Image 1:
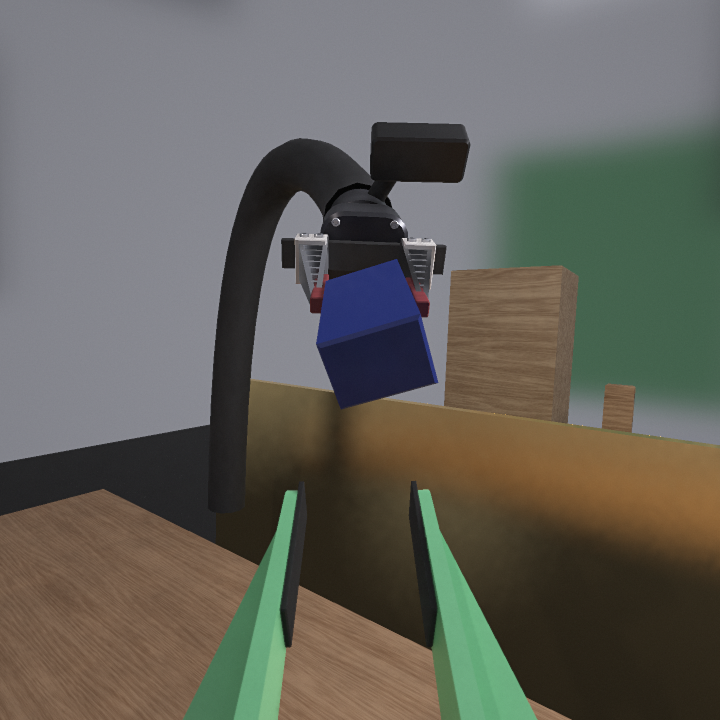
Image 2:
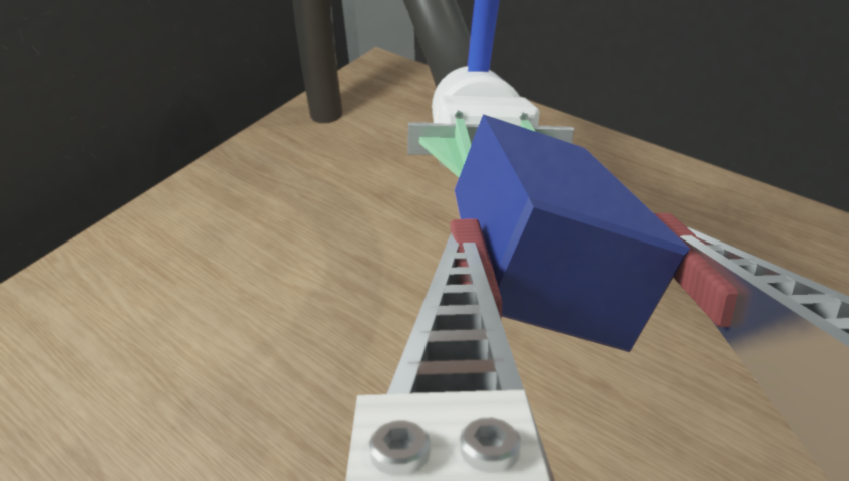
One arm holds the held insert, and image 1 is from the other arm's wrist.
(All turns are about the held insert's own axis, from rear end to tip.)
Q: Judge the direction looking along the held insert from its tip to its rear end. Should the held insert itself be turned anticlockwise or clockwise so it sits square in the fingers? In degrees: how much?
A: Clockwise, 20 deg
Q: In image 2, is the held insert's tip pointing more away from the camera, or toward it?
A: Away
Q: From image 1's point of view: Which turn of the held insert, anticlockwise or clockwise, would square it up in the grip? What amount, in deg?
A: Clockwise, 20 deg
